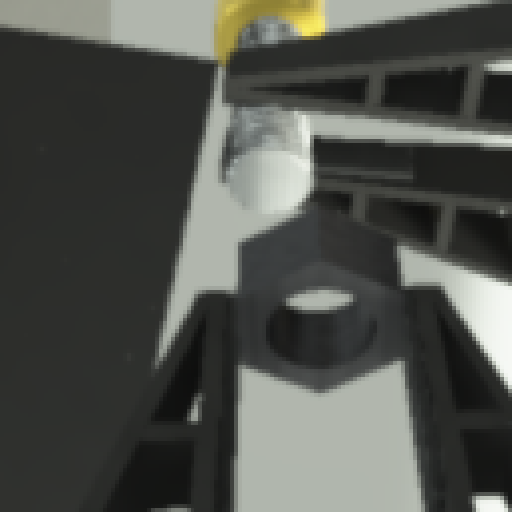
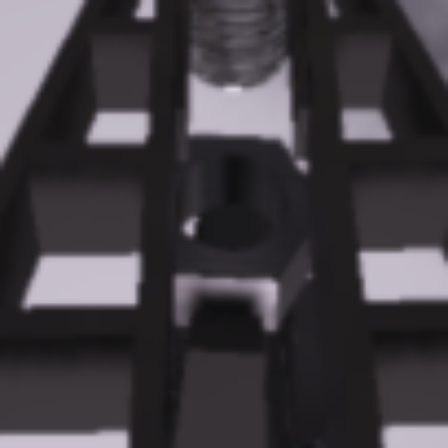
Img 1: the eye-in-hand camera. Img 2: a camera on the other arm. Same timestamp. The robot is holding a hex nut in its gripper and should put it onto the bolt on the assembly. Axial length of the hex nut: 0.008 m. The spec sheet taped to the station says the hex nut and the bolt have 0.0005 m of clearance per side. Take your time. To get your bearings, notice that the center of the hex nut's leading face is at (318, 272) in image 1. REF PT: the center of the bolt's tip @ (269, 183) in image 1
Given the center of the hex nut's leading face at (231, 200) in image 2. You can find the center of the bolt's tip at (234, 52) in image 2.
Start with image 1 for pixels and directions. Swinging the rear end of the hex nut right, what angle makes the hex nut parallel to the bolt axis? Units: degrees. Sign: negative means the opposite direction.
0

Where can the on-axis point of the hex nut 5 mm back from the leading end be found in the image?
(319, 306)

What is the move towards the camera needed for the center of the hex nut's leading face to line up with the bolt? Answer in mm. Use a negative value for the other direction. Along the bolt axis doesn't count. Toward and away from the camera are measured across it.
0.3

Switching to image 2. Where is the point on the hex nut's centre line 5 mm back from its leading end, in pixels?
(231, 230)

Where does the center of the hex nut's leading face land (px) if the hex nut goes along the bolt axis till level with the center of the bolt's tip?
(234, 96)

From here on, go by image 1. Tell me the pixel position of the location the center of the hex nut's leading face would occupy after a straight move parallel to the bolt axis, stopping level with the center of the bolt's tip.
(313, 184)

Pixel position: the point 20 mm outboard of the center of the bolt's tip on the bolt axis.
(268, 303)

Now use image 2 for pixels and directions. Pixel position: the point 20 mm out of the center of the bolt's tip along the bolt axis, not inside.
(231, 185)

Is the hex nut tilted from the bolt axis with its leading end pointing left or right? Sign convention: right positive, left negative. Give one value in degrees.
0
